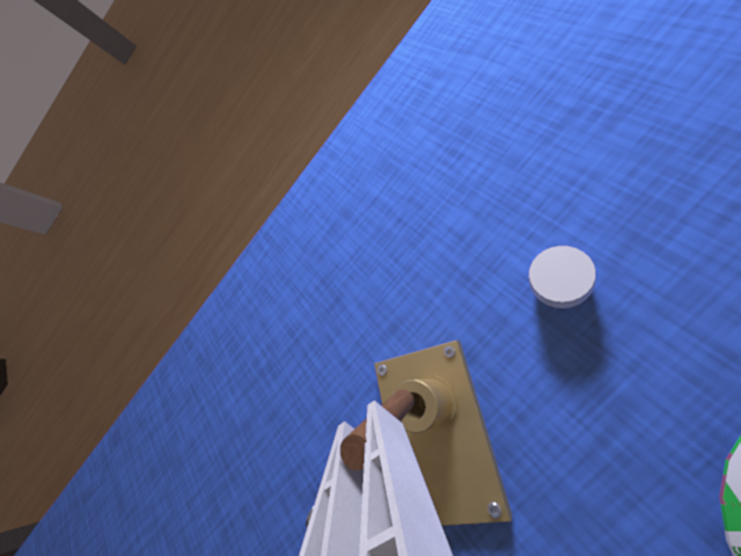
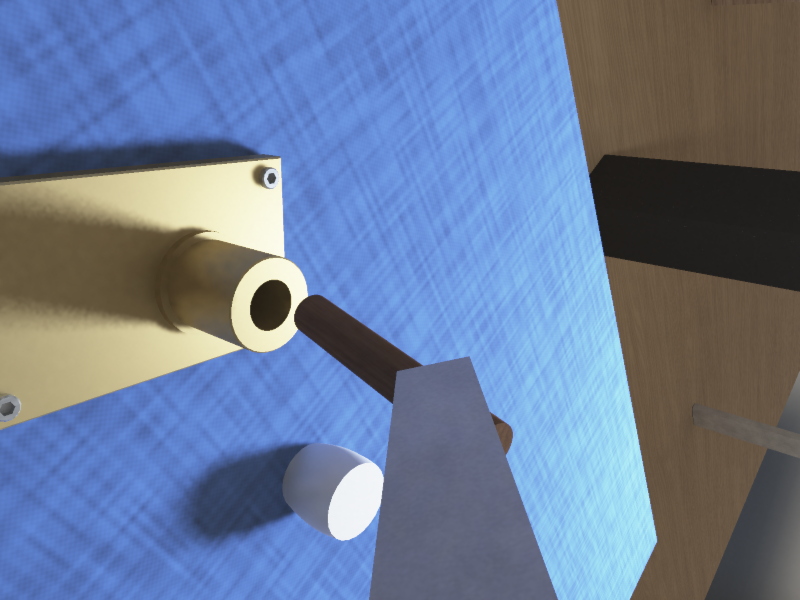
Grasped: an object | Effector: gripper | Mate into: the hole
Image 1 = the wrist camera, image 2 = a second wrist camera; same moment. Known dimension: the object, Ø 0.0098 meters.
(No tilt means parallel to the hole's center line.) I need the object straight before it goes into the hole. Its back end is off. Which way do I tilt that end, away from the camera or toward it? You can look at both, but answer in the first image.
Away from the camera.

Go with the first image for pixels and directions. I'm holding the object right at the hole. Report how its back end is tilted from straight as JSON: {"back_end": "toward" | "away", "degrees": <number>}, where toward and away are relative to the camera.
{"back_end": "toward", "degrees": 8}

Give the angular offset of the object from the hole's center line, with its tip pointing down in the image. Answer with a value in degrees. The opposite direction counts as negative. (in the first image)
-11

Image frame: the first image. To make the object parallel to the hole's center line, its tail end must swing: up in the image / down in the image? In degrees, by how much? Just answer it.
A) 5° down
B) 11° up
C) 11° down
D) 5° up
B
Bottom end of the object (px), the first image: [403, 400]
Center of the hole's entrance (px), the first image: [413, 405]
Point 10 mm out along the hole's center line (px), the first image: [405, 407]
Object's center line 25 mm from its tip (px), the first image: [388, 415]
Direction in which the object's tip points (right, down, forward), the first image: [0.32, 0.10, 0.94]
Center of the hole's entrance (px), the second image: [271, 305]
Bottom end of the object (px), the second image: [312, 313]
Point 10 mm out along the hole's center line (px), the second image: [298, 314]
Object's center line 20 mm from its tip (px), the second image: [359, 349]
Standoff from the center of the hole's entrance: 11.0 mm
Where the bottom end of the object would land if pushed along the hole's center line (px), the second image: [281, 303]
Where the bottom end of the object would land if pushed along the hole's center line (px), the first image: [412, 398]

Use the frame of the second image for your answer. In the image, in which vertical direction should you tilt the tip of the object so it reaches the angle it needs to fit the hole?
Down

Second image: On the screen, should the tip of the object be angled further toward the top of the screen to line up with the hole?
No
